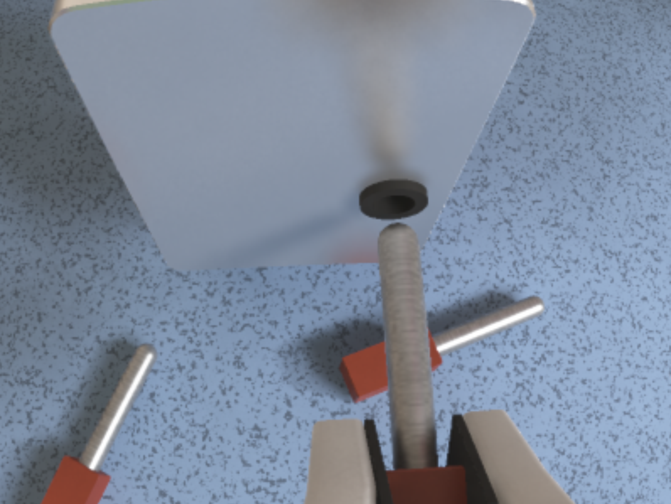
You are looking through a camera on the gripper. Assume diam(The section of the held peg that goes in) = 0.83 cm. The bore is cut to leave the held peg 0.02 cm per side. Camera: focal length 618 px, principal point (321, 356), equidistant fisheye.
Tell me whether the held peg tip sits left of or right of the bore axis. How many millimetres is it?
0 mm
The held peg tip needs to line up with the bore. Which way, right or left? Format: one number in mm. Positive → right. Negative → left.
0
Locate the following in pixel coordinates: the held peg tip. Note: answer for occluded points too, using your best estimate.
(396, 225)
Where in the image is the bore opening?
(394, 205)
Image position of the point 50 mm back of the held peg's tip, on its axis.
(416, 479)
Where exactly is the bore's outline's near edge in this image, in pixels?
(393, 195)
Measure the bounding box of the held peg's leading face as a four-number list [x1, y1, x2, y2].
[386, 221, 405, 228]
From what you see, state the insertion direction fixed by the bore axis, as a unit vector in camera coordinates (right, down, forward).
[-0.05, -0.97, 0.22]
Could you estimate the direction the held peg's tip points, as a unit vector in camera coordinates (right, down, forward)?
[-0.05, -0.97, 0.22]
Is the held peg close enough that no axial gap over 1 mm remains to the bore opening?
no
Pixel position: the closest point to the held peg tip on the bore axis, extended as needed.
(396, 225)
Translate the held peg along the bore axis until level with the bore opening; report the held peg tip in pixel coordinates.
(394, 205)
